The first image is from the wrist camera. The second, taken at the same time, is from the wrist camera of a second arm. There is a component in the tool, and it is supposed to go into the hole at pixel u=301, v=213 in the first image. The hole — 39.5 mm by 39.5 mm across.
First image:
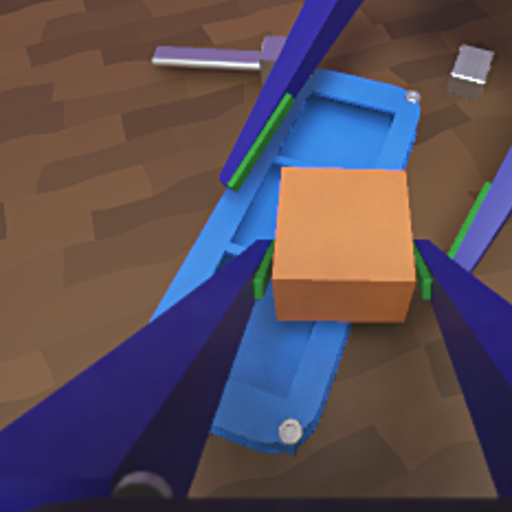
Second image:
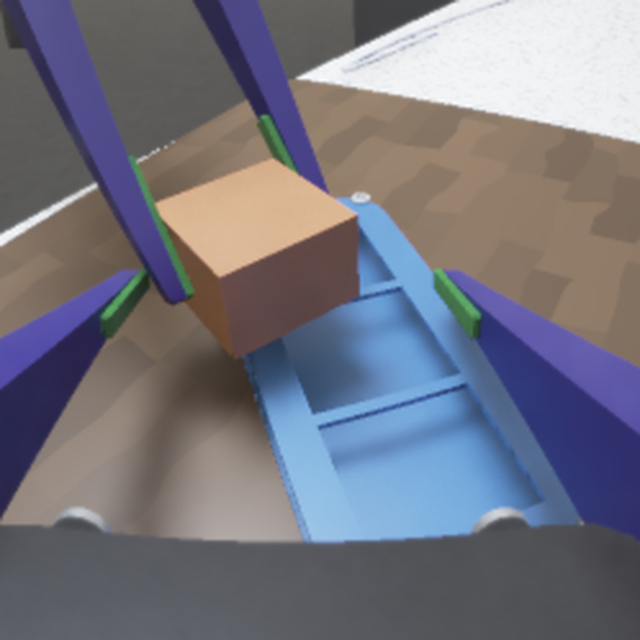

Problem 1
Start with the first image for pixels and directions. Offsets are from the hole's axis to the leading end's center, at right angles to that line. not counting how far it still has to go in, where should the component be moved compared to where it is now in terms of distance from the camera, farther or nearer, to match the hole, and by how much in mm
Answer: farther, 27.2 mm
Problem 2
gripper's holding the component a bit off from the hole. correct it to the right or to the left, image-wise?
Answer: to the left
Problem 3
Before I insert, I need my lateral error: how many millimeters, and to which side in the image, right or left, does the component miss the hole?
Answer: 13.3 mm, right
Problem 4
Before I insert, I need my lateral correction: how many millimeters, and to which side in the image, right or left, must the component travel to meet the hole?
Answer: 13.3 mm, left
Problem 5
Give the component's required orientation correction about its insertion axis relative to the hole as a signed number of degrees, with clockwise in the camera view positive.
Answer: 19°
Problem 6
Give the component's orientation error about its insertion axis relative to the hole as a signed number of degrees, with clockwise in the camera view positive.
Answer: -19°
